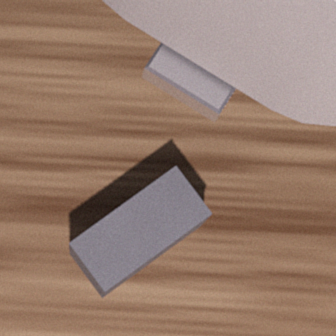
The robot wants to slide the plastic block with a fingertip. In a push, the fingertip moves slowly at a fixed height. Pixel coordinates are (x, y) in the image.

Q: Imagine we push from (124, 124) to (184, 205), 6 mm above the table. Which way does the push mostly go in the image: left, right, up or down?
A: down

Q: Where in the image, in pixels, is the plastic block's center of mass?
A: (137, 234)

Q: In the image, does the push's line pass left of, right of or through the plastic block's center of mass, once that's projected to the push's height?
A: Right of it

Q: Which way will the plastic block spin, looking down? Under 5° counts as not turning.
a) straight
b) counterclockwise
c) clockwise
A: c
